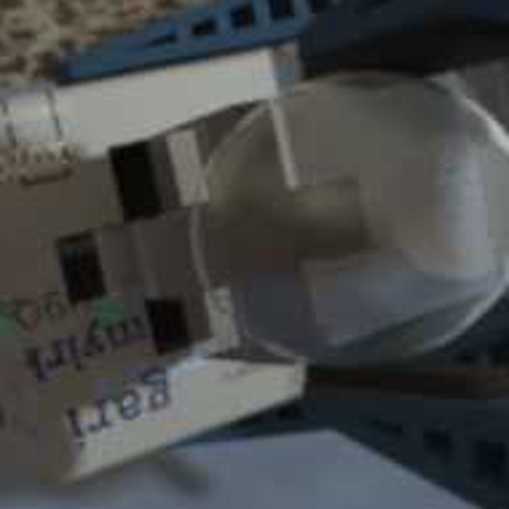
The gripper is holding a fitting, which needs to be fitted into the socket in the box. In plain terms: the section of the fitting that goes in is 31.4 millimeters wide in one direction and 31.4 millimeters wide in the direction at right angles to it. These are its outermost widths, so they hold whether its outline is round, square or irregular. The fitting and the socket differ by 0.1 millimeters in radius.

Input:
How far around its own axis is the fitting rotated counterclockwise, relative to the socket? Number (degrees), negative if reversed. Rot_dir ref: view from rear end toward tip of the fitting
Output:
-2
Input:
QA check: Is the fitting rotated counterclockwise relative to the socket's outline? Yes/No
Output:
No
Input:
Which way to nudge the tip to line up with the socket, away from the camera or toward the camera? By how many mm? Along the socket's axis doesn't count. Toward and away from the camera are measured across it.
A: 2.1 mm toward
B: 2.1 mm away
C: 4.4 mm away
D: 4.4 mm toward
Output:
A
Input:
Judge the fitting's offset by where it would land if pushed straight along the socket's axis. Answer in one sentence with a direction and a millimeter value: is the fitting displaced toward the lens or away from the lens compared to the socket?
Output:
It is displaced 2.1 mm away from the lens.
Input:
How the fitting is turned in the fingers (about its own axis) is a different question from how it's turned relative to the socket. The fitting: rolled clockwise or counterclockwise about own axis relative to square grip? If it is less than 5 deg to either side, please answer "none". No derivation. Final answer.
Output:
Counterclockwise
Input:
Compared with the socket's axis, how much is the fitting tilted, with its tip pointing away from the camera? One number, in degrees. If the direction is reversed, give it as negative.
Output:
1
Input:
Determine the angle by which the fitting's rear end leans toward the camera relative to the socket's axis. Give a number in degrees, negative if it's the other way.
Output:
1
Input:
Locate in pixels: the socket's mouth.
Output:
[161, 245]
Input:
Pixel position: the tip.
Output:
[199, 241]
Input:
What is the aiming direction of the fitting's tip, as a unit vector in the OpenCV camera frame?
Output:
[-0.47, 0.02, 0.88]
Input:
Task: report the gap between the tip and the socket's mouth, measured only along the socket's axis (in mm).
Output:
8.5 mm
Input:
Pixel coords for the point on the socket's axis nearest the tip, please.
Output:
[185, 245]
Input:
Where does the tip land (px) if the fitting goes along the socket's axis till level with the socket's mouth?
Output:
[174, 242]
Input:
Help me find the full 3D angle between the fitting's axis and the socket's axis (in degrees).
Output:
3 deg
